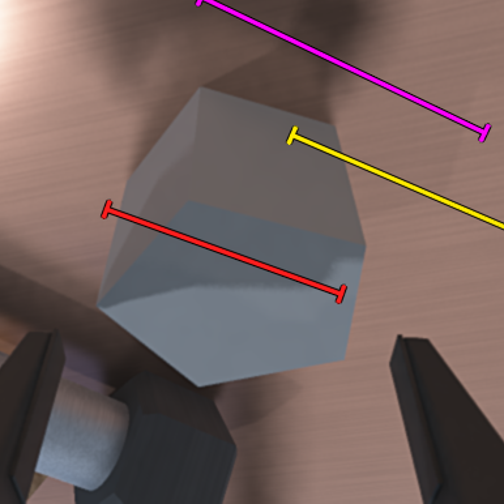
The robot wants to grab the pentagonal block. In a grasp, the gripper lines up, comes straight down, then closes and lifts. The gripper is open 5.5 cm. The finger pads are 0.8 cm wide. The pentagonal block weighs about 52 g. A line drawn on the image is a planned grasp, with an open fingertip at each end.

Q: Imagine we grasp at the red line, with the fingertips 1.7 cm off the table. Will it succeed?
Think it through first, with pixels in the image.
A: Open fingertips: (106, 209) and (341, 294)
Way in: clear.
The fingers overlap it by 2.0 cm from their tips.
Width at the pads: 4.7 cm
Once gripped, the pads press on it about 5° from head-on.
Weight: about 52 g
Center of mass: (238, 236), 0.6 cm horizontally from the middle of where it's gripped
The pads can hold that.
Answer: Yes
